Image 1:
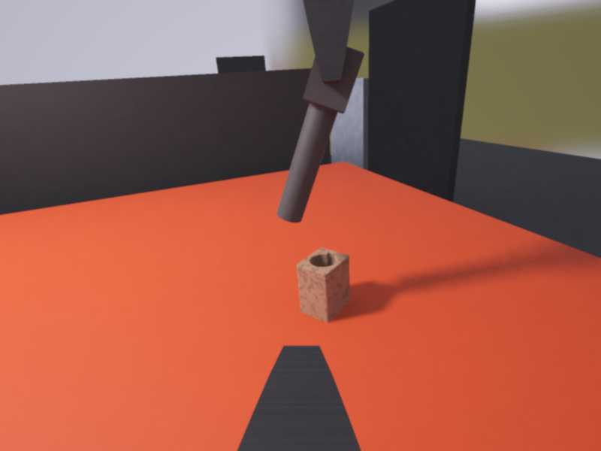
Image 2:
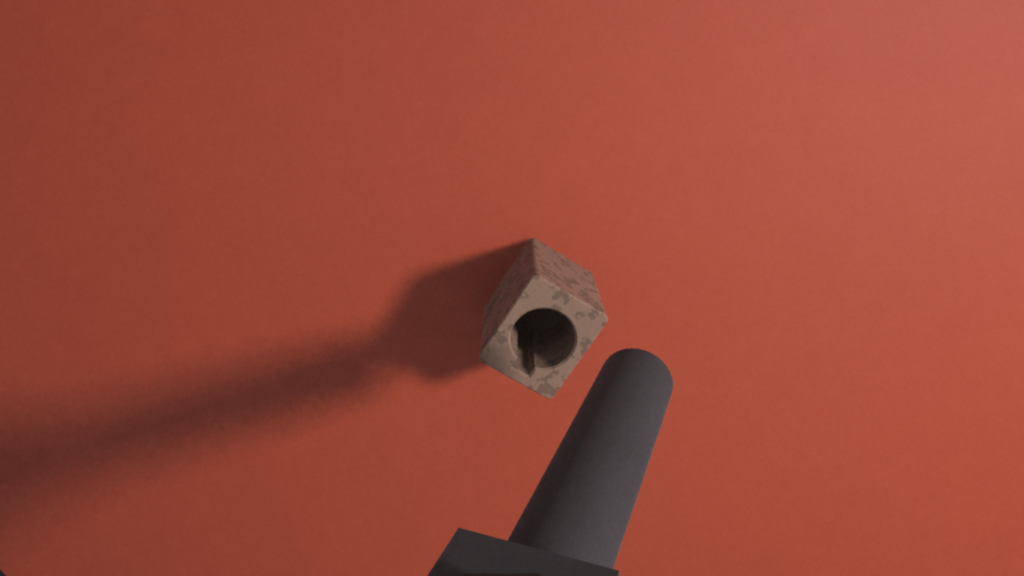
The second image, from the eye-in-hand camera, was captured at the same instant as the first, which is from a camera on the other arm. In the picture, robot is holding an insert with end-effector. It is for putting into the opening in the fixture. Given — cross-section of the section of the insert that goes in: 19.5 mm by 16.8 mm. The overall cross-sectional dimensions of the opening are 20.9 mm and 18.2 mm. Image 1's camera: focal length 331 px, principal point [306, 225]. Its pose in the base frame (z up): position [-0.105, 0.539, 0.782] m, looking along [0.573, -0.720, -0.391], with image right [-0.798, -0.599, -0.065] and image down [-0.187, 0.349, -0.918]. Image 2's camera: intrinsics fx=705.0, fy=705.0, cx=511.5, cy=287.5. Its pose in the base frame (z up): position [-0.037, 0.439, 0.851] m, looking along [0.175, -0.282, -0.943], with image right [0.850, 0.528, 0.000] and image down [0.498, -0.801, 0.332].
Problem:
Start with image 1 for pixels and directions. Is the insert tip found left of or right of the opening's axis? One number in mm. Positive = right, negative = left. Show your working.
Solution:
Tip at [288, 217], opening at [323, 259]
Gap along the axis ≈ 33.9 mm
Pushed straight in, it lands at [293, 263]
Its miss has a component of 30.2 px left
Scale that way ≈ 1.46 px/mm
Offset = 30.2 / 1.46 = 20.7 mm
Answer: -20.7
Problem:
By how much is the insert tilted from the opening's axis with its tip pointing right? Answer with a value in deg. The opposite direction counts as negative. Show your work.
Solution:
Tip at [288, 217]
50 mm back along its center line: [313, 141]
If it were straight, that would be at [281, 137]
The difference has a component of 31.1 px right
At about 1.71 px/mm, that's 31.1 / 1.71 = 18.2 mm
Its tail end leans asin(18.2 / 50) = 21° that way, so its tip points left
Answer: -21
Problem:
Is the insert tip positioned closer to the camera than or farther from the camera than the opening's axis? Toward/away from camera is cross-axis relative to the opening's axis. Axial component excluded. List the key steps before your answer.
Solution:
Image 1: tip at [288, 217], opening at [323, 259]
Image 2: tip at [636, 379], opening at [542, 339]
Let g be the gap along the axis, d the offset away from image 1's camera, and s the offset to the right in image 1
s ≈ -20.7 mm
In image 1 it looks 28.1 mm out along the axis: 0.87 g + 0.48 d + 0.03 s = 28.1
In image 2 it looks 11.5 mm out along the axis: 0.4 g + 0.92 d + 0.01 s = 11.5
Solving: g = 34.2 mm, d = -2.1 mm
Answer: Closer
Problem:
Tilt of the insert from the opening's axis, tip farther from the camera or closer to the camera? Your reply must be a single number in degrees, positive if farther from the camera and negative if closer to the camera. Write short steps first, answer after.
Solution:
If it were straight, the insert would be seen about 69° from end-on
It's seen about 70° from end-on
Its tail end leans 70 - 69 = 1° farther from the camera, so its tip points closer to the camera
Answer: -1
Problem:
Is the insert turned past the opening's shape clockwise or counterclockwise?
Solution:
counterclockwise
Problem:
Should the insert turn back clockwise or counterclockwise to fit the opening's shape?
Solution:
clockwise
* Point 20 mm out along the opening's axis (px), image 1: [321, 233]
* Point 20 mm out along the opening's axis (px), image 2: [546, 371]
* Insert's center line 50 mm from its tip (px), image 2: [576, 518]
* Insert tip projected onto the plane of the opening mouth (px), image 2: [616, 324]
